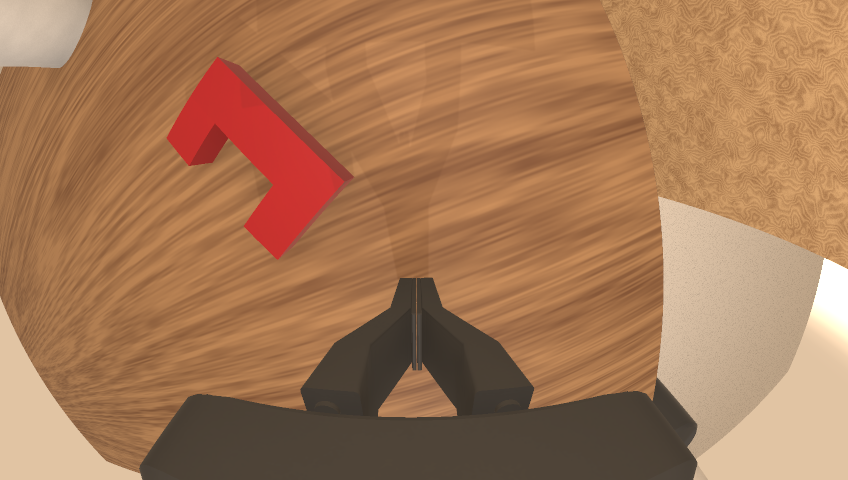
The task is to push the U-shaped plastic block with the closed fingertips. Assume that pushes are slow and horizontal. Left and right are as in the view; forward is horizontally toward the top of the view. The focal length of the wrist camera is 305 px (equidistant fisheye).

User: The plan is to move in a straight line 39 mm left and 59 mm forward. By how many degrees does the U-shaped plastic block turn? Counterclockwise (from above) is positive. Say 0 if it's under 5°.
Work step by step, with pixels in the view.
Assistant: The push goes from (416, 304) to (306, 154).
In the view, it goes mostly up.
The center of mass is at (256, 147). Projected to the push's height, it's at (251, 147).
The push's line passes right of the center of mass.
Pushing up, right of the center of mass, turns it counterclockwise.
Answer: 19
